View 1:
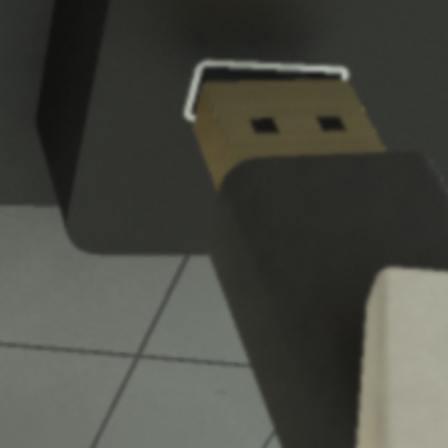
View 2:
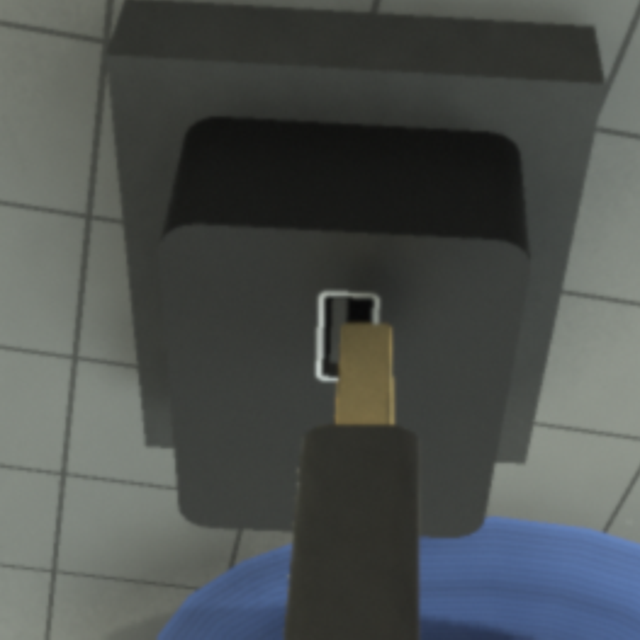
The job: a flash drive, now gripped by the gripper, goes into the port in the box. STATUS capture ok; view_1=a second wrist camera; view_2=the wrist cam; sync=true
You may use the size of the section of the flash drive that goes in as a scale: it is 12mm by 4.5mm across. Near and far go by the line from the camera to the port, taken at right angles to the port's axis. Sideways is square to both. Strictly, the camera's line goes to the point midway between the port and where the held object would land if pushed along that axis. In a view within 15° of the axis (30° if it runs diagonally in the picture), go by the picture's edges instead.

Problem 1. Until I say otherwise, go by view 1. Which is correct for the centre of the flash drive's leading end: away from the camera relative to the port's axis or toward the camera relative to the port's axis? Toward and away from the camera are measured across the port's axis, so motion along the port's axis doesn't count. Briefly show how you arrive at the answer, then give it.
View 1: leading end at (269, 103), port at (266, 93)
View 2: leading end at (368, 364), port at (347, 338)
Let g be the gap along the axis, d the offset away from view 1's camera, and s the offset to the right in view 1
s ≈ -0.1 mm
In view 1 it looks 0.8 mm out along the axis: 0.65 g + 0.76 d = 0.8
In view 2 it looks 2.1 mm across the axis (right is positive): -0.8 d + 0.6 s = 2.1
Solving: g = 4.4 mm, d = -2.7 mm
Answer: Toward
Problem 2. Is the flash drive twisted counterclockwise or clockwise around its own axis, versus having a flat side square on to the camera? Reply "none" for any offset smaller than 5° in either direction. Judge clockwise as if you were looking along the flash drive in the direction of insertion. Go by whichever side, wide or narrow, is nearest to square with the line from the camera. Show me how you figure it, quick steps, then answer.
Across its leading end, its midline runs from (196, 105) to (341, 101)
Square to the camera, that would run from (200, 139) to (340, 66)
So it's rolled about 32° clockwise
Answer: Clockwise
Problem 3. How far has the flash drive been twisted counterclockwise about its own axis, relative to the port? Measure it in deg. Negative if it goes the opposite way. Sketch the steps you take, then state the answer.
Across its leading end, its midline runs from (196, 105) to (341, 101)
Matched to the port, that would run from (197, 100) to (339, 106)
So it's rolled about 4° counterclockwise
Answer: 4
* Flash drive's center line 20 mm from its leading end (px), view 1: (352, 280)
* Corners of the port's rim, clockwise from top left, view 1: (202, 65), (343, 72), (325, 120), (189, 115)
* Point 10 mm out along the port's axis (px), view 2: (341, 426)
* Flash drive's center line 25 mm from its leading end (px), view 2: (356, 626)
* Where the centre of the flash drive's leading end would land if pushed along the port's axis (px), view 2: (369, 328)
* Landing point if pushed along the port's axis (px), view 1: (254, 70)
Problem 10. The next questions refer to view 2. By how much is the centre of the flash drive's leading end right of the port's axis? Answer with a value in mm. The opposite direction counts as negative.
2.1
